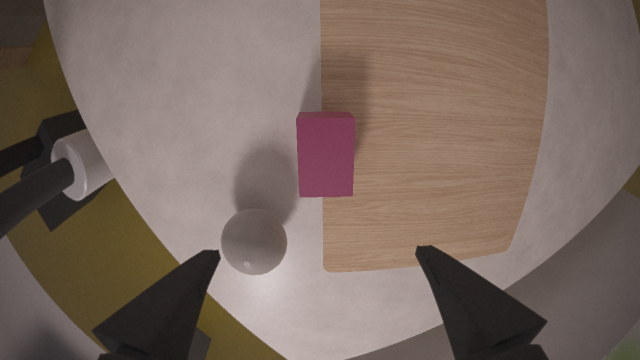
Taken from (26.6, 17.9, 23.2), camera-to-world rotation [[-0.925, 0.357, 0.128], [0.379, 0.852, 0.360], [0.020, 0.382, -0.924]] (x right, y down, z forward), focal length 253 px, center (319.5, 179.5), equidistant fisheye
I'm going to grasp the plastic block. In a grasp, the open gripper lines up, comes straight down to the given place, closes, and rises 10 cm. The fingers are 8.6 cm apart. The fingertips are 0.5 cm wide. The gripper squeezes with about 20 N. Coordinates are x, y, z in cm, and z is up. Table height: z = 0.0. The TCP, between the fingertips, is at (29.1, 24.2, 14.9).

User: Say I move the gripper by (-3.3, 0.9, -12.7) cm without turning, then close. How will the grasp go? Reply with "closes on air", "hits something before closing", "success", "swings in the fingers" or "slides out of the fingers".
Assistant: hits something before closing

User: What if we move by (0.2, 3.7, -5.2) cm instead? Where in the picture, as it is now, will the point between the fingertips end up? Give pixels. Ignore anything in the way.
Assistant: (336, 246)

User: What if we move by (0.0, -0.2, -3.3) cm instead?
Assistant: (315, 213)

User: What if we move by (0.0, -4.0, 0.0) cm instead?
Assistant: (274, 173)

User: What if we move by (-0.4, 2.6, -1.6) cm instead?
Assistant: (343, 268)

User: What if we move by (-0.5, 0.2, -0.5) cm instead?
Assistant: (328, 248)

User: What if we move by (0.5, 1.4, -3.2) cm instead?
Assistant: (318, 239)

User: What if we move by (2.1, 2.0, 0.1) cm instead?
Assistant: (293, 298)

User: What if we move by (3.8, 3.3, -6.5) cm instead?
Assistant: (285, 247)
